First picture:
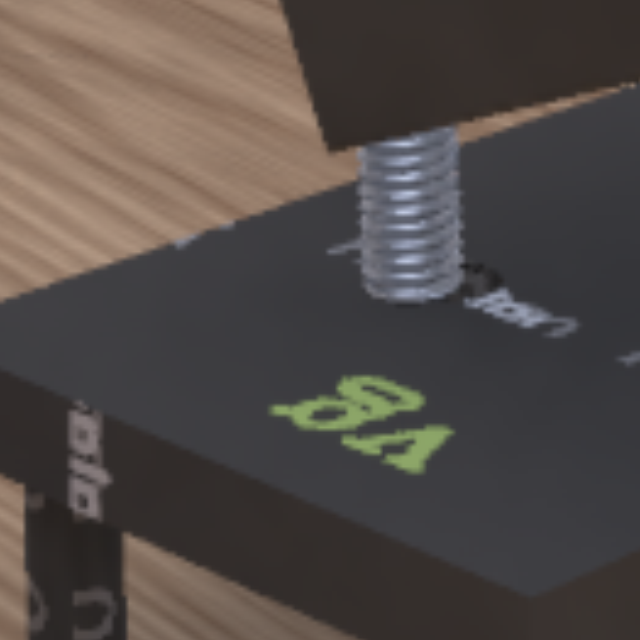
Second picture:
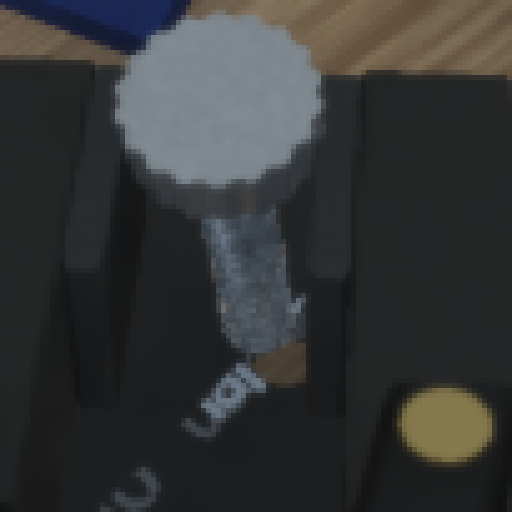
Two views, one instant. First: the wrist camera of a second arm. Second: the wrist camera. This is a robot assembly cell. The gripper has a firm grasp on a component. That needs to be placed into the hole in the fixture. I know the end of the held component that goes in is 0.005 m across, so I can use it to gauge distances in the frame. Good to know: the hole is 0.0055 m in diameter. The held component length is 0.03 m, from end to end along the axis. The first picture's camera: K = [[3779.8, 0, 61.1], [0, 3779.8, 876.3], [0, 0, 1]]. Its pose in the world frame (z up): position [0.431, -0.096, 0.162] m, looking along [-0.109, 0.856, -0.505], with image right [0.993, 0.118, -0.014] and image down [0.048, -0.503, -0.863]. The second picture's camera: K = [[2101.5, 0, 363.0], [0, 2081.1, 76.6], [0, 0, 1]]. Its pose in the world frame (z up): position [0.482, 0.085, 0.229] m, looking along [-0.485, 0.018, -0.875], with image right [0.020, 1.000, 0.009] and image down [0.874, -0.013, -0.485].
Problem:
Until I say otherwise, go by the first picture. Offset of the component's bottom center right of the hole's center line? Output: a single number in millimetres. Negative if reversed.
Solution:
-1.7
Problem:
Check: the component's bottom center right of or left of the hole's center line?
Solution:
Left
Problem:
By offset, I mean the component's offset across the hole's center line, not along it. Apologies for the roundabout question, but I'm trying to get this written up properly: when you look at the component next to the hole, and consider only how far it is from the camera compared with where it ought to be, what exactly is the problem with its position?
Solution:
It's too close to the camera
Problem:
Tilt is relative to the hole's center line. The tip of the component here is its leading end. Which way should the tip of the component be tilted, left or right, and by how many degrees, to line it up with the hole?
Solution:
Left, 3.9 degrees
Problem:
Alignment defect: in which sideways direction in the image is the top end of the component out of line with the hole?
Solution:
Left
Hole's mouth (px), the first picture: (447, 279)
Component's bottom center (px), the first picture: (412, 285)
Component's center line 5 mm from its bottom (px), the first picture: (409, 190)
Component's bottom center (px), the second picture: (259, 324)
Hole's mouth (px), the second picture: (286, 348)
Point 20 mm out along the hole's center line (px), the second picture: (279, 226)
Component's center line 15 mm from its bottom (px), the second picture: (240, 220)
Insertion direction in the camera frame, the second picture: [-0.01, 0.48, 0.87]
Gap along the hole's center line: 0.3 mm
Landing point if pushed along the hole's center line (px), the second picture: (259, 326)
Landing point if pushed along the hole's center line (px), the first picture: (412, 292)
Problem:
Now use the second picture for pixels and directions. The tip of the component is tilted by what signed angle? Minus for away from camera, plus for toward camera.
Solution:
+4.0°
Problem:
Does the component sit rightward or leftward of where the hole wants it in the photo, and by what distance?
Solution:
Leftward, 1.7 mm
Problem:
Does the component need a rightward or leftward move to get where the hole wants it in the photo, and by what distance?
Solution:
Rightward, 1.7 mm
